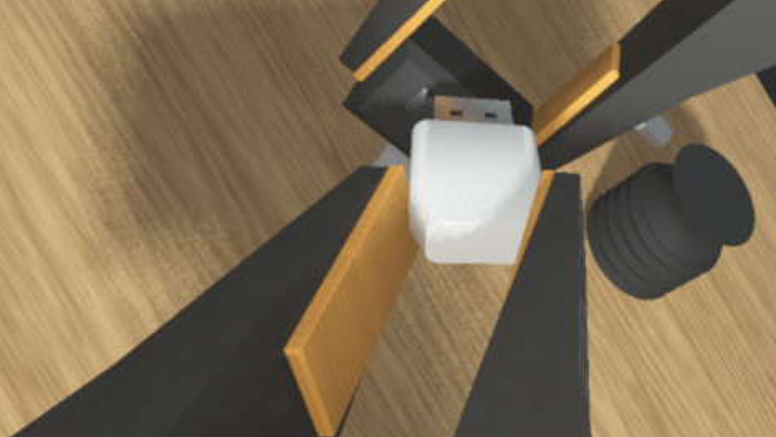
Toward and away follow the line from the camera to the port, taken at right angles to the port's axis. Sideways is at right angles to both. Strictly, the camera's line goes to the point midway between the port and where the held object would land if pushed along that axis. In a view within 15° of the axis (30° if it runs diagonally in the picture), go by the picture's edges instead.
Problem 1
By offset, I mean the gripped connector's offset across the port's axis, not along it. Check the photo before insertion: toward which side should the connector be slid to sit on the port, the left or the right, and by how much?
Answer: The left, 3.8 mm
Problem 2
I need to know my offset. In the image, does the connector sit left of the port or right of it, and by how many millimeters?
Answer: Right of it, 3.8 mm
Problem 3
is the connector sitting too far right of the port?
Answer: yes
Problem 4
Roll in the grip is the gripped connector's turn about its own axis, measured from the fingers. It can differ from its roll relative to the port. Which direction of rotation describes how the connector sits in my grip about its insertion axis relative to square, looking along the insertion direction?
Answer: Clockwise
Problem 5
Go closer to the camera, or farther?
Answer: Farther.
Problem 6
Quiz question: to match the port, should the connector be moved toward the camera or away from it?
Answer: Away from it
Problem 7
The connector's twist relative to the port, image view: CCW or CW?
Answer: CCW
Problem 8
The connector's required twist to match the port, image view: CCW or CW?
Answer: CW
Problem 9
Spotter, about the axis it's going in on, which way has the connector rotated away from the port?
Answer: Counterclockwise
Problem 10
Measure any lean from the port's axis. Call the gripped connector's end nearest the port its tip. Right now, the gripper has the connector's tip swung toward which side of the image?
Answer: Left
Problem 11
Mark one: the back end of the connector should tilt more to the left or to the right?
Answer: left
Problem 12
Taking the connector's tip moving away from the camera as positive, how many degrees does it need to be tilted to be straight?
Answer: 5°
